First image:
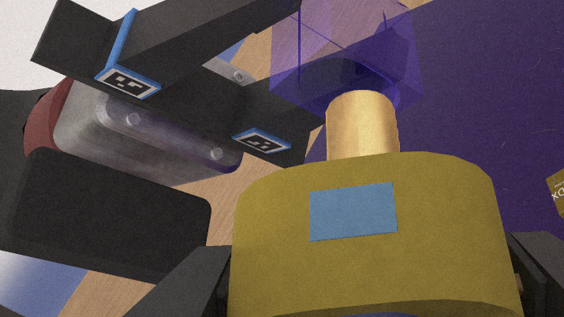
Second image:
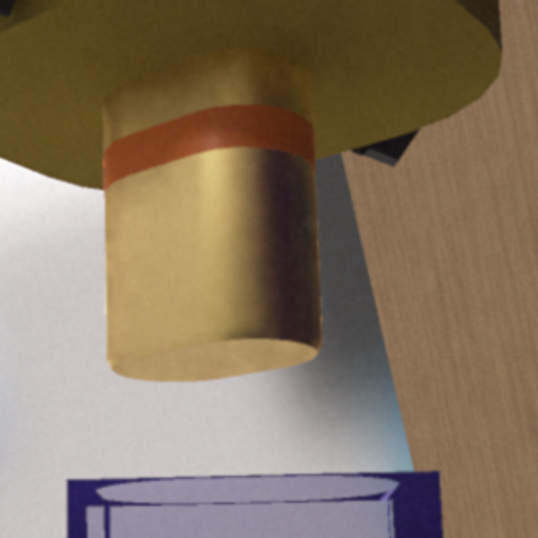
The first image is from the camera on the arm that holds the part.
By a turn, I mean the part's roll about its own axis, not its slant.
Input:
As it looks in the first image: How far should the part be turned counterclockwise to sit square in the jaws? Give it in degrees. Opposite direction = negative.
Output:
-8.7
